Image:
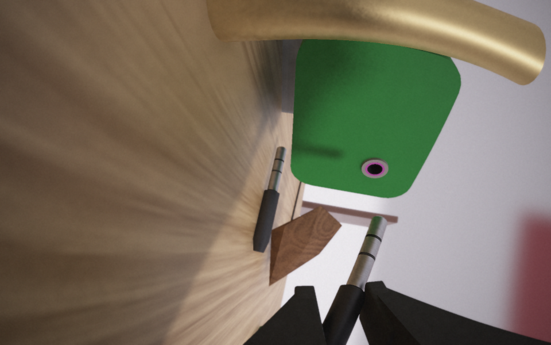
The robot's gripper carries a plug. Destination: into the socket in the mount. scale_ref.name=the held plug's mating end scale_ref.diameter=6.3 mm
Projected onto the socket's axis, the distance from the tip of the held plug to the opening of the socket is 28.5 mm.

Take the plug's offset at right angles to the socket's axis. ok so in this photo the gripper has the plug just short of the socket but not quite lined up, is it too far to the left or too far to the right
too far to the right
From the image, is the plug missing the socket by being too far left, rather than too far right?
No
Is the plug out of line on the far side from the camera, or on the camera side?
On the camera side, 3.5 mm.
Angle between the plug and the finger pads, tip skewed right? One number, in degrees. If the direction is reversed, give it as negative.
28
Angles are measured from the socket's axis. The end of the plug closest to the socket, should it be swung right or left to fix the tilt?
It should be swung left.
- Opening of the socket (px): (374, 169)
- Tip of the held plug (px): (380, 219)
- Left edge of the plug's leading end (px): (374, 218)
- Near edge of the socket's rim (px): (374, 163)
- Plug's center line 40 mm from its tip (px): (341, 318)
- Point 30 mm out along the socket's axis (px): (374, 227)
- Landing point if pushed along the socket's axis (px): (379, 163)
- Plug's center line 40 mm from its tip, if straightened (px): (373, 326)
